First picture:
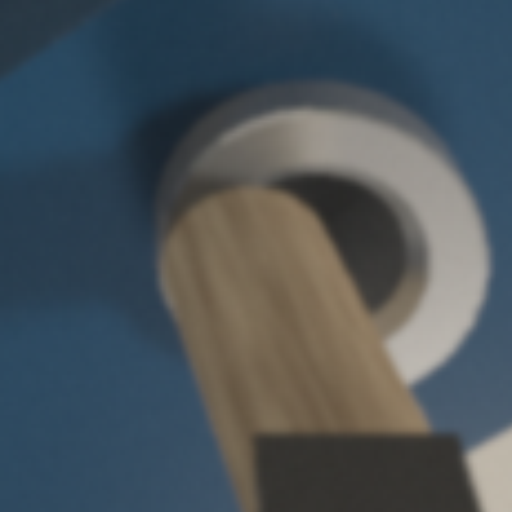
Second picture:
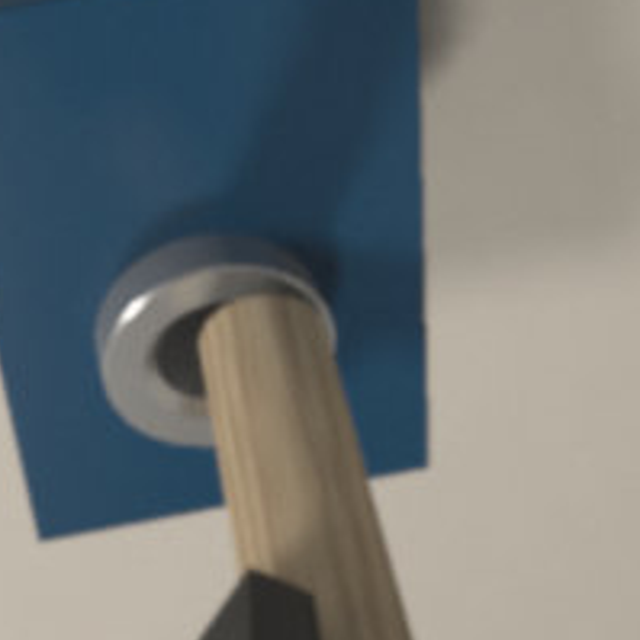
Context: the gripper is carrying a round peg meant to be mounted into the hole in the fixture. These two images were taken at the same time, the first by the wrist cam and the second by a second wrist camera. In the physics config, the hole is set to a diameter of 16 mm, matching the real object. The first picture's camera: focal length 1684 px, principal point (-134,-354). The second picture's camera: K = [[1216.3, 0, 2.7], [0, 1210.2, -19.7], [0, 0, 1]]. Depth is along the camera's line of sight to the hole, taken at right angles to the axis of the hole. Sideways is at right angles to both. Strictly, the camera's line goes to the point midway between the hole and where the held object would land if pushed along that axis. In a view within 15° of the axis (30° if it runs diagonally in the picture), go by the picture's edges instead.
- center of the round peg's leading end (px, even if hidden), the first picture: (241,252)
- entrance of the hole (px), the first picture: (321,261)
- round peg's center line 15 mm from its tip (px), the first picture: (283,349)
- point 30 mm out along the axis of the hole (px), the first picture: (377,468)
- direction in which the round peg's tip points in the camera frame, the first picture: [-0.02, -0.19, 0.98]
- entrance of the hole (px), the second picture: (220,361)
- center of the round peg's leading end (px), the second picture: (259,327)
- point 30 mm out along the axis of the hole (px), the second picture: (290,565)
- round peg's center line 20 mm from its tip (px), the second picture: (291,466)
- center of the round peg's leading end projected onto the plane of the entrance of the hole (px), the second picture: (257,321)
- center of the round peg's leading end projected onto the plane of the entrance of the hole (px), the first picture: (240,246)
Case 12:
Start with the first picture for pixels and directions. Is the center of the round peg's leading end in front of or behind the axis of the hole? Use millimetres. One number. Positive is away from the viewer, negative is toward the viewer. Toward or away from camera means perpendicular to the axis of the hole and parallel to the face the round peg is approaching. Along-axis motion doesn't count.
-3
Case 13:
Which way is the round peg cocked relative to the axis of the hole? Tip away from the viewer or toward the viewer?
toward
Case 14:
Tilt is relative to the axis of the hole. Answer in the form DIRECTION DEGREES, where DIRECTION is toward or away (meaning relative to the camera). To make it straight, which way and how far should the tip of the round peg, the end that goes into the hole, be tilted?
away 4
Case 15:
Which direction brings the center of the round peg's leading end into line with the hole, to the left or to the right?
right
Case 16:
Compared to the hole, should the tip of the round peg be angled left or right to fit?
Right.
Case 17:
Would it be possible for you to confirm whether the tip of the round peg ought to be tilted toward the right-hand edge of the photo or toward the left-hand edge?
It ought to be tilted toward the right-hand edge.
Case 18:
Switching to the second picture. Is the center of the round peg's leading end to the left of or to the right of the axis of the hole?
right
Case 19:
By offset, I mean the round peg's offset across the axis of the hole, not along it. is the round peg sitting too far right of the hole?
yes
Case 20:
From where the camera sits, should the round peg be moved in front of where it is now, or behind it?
behind
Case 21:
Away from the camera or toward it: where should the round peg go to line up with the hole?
Away from it
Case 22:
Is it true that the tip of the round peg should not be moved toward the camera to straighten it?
Yes
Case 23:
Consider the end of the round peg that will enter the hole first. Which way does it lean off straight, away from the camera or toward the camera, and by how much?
Toward the camera, 4°
